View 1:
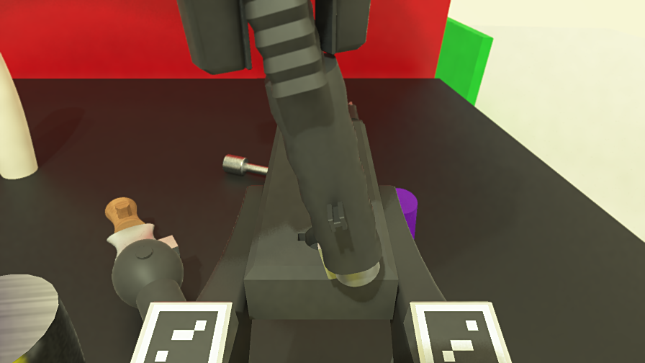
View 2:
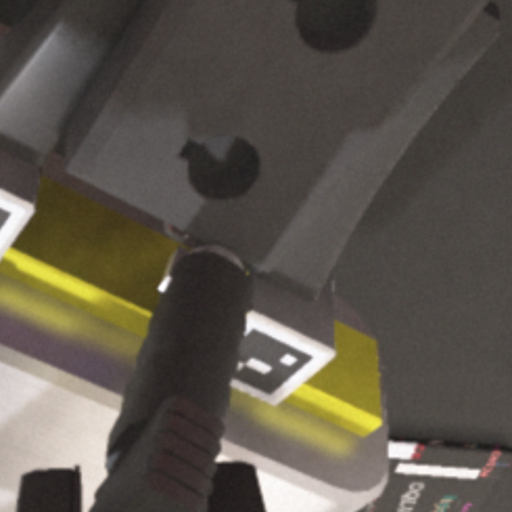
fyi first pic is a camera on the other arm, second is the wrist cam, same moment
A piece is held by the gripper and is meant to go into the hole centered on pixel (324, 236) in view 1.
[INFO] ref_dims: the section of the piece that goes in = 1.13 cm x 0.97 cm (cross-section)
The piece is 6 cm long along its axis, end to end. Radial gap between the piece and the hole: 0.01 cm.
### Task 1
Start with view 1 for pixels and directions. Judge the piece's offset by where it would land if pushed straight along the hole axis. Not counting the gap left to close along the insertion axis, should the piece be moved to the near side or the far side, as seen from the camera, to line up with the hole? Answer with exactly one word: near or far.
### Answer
far
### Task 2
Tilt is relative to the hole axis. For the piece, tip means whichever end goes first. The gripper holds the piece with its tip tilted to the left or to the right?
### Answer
The tip is tilted to the right.
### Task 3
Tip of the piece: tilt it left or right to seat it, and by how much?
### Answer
Left by 14°
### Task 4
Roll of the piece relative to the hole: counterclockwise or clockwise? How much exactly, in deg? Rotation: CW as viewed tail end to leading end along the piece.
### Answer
2 degrees counterclockwise
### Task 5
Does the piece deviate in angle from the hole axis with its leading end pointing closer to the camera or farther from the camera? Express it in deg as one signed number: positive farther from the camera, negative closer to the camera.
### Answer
+2
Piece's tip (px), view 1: [357, 269]
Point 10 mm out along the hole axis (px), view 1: [324, 203]
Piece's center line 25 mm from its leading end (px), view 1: [330, 175]
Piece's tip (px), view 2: [212, 273]
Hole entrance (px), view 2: [223, 169]
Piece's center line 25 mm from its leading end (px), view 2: [184, 368]
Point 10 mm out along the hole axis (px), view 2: [230, 209]
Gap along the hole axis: 3 mm
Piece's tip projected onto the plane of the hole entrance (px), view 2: [210, 263]
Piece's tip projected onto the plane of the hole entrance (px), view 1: [356, 278]
